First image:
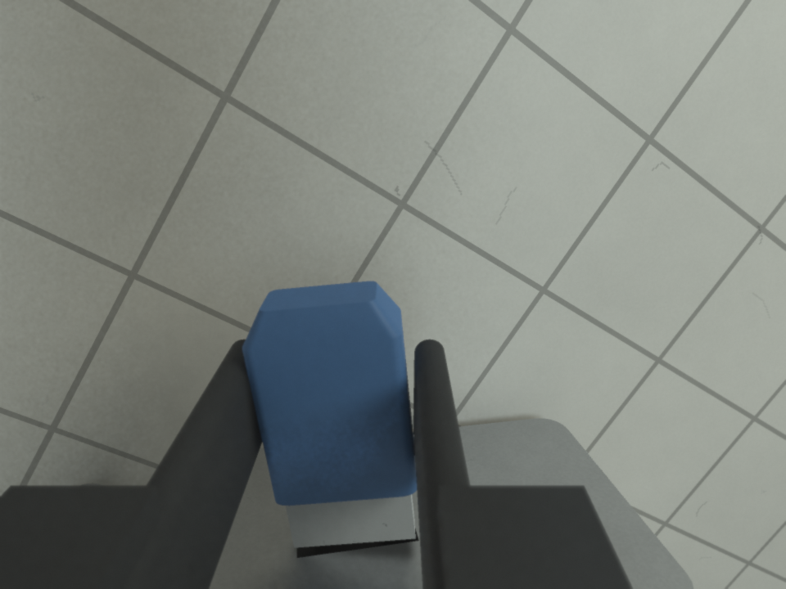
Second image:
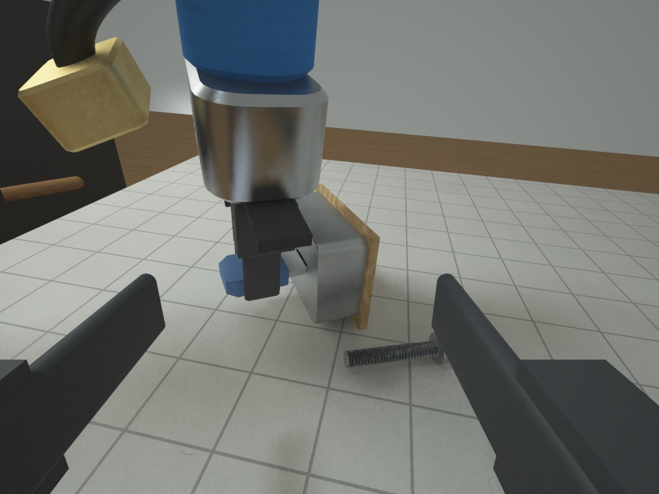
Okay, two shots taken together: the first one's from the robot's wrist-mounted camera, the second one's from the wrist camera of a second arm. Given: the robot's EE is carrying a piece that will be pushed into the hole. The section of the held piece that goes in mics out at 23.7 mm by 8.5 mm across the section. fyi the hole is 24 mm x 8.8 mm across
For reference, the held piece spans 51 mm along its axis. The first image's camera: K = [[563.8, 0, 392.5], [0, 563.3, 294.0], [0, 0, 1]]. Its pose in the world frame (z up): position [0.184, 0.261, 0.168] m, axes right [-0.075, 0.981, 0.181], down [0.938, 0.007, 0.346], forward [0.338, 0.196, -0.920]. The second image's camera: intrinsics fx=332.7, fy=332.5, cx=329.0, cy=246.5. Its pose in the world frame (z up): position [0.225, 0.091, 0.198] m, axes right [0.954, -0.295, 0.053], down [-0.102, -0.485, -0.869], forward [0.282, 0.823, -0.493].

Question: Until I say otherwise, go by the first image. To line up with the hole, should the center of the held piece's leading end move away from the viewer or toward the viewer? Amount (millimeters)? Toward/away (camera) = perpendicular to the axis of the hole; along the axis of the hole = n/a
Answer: away, 0.1 mm
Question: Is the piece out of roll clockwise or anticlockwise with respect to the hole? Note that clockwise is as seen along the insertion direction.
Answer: clockwise
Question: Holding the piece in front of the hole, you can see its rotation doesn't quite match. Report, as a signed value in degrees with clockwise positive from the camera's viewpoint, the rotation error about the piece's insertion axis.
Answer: +10 degrees
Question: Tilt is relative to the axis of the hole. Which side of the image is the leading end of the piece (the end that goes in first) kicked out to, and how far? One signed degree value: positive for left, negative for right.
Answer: -6°
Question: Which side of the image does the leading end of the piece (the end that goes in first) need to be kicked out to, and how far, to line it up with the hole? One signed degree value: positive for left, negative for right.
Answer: 6°
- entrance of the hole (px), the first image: (356, 532)
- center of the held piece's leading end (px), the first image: (356, 527)
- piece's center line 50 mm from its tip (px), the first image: (320, 298)
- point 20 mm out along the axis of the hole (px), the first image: (354, 450)
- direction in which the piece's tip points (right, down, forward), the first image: [0.10, 0.93, 0.36]
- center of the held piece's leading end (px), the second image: (299, 260)
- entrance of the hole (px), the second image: (301, 260)
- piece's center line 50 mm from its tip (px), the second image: (223, 278)
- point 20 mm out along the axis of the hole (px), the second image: (272, 265)
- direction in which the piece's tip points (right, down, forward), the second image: [0.89, -0.19, 0.42]
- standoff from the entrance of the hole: 1.3 mm
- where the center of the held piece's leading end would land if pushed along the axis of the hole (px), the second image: (301, 260)
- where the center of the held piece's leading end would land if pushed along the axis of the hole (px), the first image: (356, 533)
